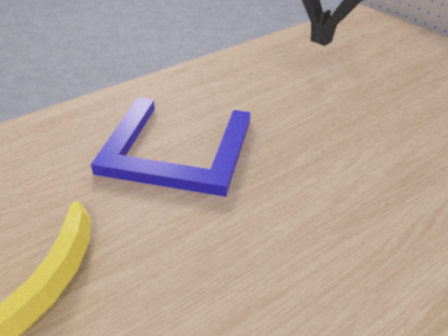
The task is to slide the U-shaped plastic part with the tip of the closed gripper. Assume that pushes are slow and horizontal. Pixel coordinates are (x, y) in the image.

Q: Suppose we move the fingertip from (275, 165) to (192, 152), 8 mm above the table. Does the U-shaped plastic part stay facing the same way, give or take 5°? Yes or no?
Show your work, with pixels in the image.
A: In the image, it goes mostly left.
The center of mass is at (172, 149).
The push's line passes through the center of mass.
Pushing left, through the center of mass, slides it with almost no turn.
Answer: Yes
